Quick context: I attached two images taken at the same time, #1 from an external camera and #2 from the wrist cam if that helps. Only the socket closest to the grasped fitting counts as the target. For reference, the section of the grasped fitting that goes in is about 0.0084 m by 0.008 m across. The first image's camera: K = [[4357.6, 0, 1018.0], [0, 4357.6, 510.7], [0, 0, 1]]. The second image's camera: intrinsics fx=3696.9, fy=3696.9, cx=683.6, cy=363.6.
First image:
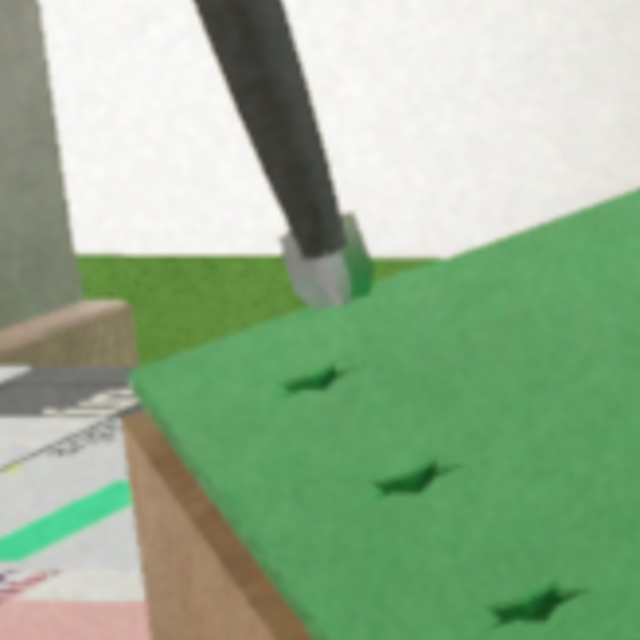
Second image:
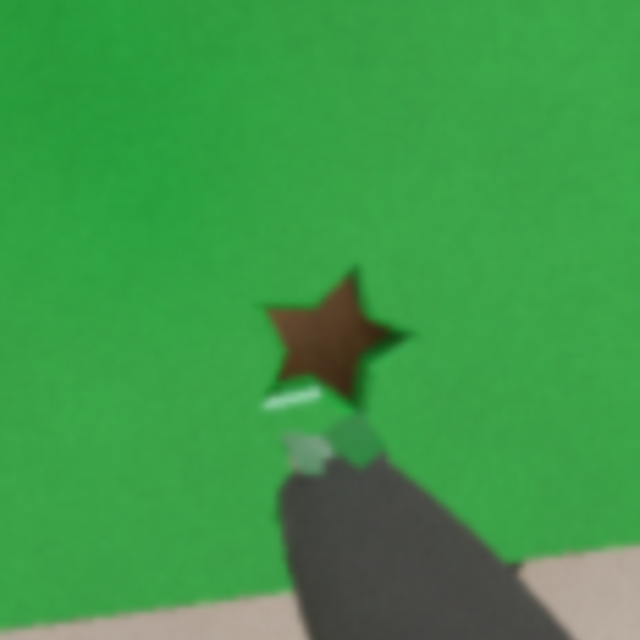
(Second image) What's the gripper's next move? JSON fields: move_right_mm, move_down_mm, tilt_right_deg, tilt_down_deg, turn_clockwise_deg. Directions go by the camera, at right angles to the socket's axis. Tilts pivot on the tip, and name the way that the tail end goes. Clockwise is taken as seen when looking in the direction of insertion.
{"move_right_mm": 4.9, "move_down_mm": 0.1, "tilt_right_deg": 0, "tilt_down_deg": 0, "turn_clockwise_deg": -8}
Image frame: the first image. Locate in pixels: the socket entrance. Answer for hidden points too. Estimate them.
(410, 480)
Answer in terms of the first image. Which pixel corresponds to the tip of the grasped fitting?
(343, 300)
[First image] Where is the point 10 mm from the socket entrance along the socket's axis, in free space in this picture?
(378, 390)
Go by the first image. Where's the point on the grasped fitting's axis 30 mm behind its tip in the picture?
(246, 24)
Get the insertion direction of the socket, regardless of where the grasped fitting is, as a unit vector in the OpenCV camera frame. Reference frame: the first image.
[0.28, 0.91, 0.30]
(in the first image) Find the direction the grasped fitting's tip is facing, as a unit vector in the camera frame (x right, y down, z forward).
[0.28, 0.91, 0.30]
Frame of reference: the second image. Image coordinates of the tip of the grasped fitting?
(324, 460)
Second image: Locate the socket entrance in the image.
(332, 348)
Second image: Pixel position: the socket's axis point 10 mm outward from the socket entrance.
(368, 401)
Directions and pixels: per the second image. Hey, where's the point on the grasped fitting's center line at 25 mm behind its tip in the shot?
(425, 625)
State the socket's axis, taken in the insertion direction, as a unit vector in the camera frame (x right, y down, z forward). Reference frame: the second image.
[-0.31, -0.34, 0.89]
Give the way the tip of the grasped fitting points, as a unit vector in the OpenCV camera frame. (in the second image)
[-0.31, -0.34, 0.89]
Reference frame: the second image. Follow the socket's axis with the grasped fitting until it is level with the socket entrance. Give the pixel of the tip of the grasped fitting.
(259, 355)
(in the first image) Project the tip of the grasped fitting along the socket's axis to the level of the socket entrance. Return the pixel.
(402, 470)
